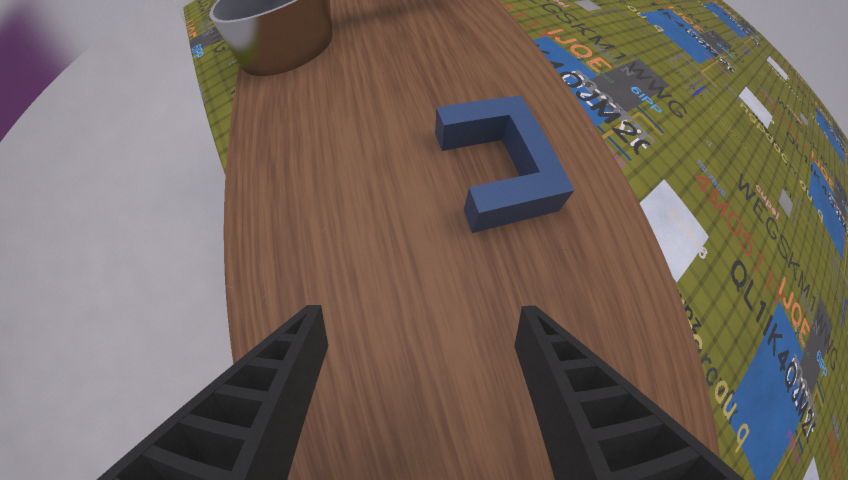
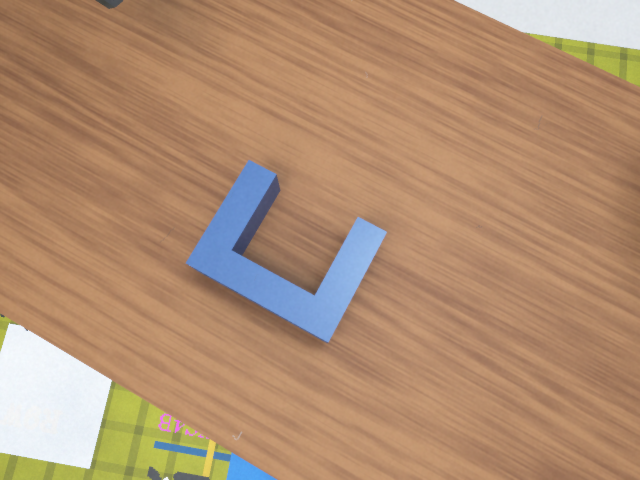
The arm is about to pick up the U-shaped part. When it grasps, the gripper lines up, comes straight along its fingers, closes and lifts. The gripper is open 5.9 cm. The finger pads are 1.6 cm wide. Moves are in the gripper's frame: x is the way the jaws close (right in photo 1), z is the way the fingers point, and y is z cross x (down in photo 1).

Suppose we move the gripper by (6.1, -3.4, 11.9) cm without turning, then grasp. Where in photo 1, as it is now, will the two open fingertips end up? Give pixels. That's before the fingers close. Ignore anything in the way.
(474, 155) and (565, 160)

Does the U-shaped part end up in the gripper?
Yes

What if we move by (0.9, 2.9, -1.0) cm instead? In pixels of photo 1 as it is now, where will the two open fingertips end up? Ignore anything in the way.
(359, 412) and (535, 408)

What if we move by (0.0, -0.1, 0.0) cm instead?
(324, 324) and (518, 325)

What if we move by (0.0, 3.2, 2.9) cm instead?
(352, 346) and (490, 346)

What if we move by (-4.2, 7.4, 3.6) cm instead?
(289, 389) and (397, 397)

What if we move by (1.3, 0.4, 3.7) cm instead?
(379, 281) and (524, 280)

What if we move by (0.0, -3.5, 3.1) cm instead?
(336, 188) and (507, 189)

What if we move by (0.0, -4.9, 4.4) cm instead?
(343, 143) and (501, 144)
